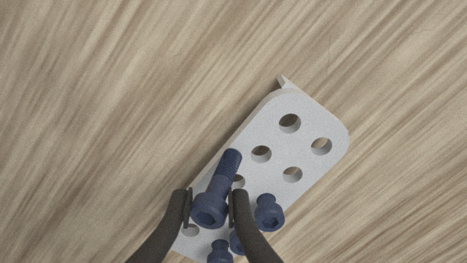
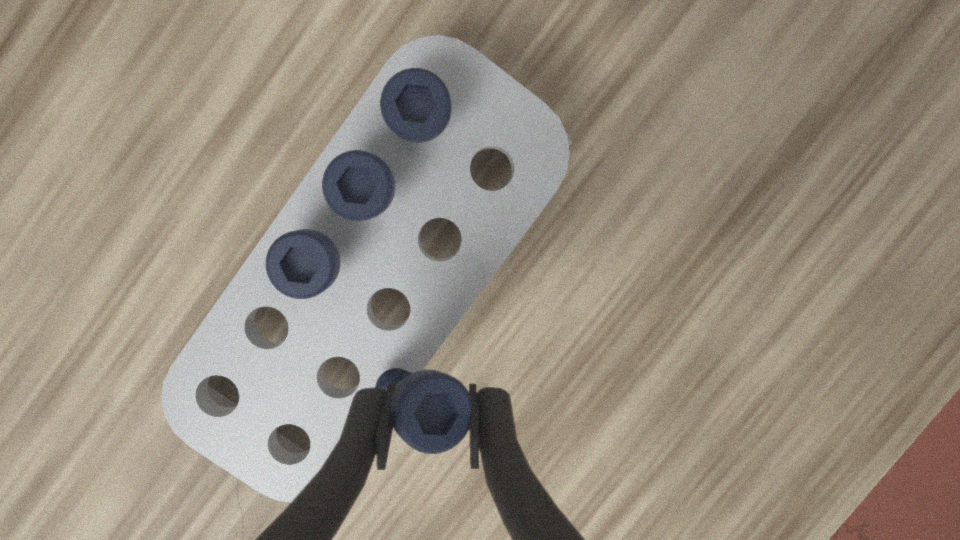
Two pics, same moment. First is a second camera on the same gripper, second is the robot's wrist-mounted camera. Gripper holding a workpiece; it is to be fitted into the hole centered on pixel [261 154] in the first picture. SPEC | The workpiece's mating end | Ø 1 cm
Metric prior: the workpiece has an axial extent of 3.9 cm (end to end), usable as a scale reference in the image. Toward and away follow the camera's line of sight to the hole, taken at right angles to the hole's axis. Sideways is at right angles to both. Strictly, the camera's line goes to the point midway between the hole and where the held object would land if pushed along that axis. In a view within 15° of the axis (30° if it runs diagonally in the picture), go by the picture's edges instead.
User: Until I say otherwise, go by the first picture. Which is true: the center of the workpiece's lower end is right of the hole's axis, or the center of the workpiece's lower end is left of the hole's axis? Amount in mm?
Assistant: 14.2 mm left
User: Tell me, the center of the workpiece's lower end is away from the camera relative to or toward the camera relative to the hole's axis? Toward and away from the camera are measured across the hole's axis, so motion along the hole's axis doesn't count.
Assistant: Toward
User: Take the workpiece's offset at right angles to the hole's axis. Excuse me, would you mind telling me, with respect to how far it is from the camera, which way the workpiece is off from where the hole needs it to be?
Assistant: Too near the camera
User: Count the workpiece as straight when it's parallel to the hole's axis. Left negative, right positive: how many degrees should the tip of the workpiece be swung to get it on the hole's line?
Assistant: -19°
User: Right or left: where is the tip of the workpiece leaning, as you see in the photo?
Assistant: right
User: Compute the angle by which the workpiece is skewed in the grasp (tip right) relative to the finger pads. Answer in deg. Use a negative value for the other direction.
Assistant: 18
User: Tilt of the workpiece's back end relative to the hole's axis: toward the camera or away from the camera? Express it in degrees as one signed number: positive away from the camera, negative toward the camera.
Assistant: 7
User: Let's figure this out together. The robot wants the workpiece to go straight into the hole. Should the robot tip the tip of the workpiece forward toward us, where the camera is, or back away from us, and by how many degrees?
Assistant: Back away from us, 7 degrees.
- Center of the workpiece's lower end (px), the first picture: (233, 155)
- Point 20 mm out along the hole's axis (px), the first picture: (266, 178)
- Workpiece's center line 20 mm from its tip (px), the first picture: (220, 183)
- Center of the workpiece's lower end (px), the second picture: (394, 387)
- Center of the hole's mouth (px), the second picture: (338, 377)
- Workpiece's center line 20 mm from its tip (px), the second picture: (413, 398)
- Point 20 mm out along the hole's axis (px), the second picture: (320, 403)
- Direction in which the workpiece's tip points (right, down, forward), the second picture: [-0.34, 0.04, 0.94]
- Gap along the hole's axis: 3.1 mm
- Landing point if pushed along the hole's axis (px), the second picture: (395, 383)
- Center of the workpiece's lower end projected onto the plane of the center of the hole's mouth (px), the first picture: (232, 151)
